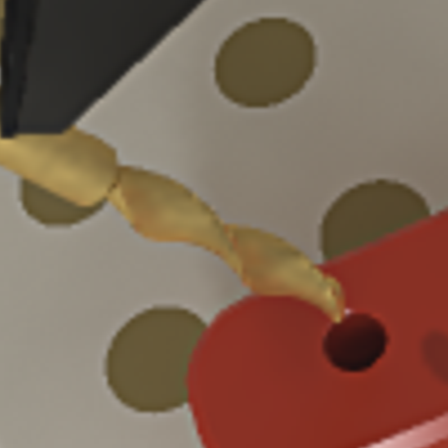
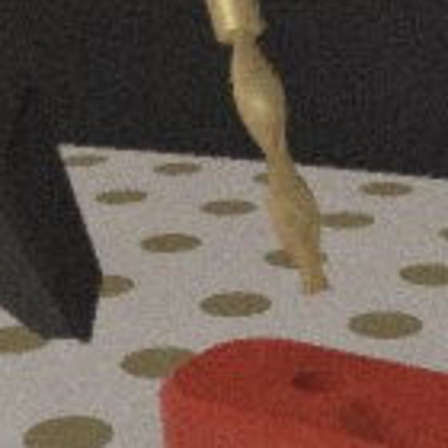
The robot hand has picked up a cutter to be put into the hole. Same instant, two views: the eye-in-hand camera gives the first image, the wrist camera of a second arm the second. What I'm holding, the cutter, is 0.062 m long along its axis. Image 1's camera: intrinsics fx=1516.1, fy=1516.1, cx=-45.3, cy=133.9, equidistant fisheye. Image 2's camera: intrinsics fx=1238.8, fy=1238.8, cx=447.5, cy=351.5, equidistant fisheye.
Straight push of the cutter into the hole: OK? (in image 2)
Not yet. Swing the cutter's upper end 17° to the right and 21° toward the viewer, pivoting on its lower end. Then push it straight in.
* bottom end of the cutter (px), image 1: [333, 299]
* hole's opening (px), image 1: [355, 340]
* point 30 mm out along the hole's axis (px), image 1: [294, 220]
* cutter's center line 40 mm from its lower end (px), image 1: [51, 153]
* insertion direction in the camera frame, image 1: [0.42, 0.50, 0.76]
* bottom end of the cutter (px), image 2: [318, 292]
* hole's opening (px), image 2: [320, 380]
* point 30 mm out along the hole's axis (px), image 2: [320, 151]
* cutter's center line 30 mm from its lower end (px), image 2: [250, 66]
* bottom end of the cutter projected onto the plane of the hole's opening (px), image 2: [318, 380]
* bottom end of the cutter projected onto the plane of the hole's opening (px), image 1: [355, 342]

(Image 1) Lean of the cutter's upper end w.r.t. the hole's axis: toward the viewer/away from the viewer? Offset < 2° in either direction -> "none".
away

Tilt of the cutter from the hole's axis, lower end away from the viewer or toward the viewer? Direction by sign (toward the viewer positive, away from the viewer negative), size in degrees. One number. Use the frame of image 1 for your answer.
12
